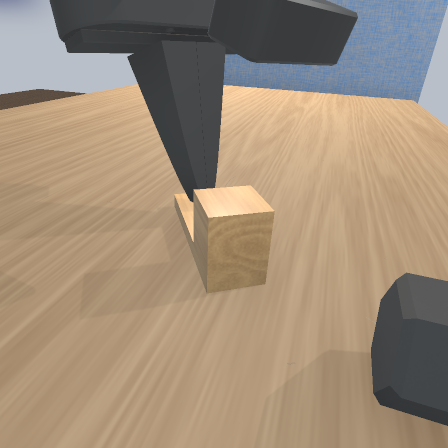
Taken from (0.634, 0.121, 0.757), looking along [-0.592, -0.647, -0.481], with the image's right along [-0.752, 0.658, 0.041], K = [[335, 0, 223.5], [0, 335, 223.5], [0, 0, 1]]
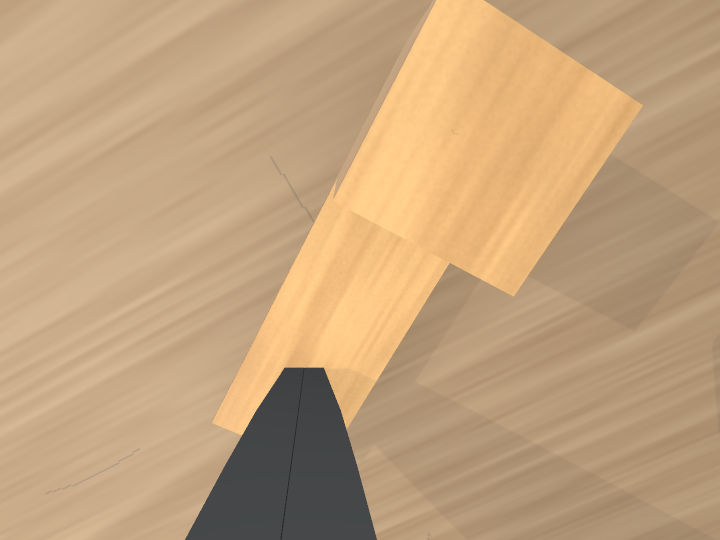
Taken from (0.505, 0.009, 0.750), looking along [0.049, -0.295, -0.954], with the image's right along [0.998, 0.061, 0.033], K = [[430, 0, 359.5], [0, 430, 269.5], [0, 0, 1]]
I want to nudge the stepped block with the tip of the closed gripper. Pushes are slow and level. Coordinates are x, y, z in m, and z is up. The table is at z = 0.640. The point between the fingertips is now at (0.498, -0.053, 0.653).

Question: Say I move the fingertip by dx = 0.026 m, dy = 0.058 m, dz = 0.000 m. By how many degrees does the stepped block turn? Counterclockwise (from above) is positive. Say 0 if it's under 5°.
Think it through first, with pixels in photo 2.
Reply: The push goes from (306, 385) to (431, 156).
In photo 2, it goes mostly up.
The center of mass is at (399, 224).
The push's line passes through the center of mass.
Pushing up, through the center of mass, slides it with almost no turn.
Answer: 0
